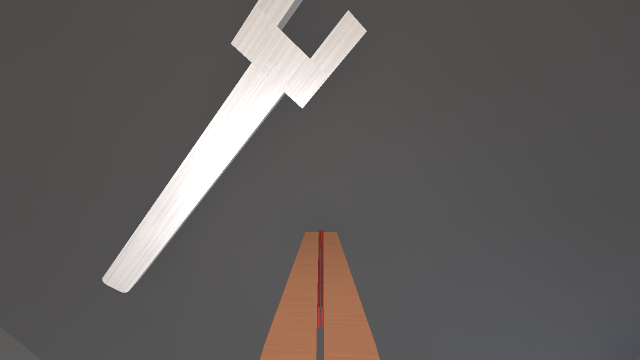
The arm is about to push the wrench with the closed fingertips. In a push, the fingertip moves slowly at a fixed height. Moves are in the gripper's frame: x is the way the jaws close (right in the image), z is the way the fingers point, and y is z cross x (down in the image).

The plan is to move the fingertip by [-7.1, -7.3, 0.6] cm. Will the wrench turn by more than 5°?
Yes
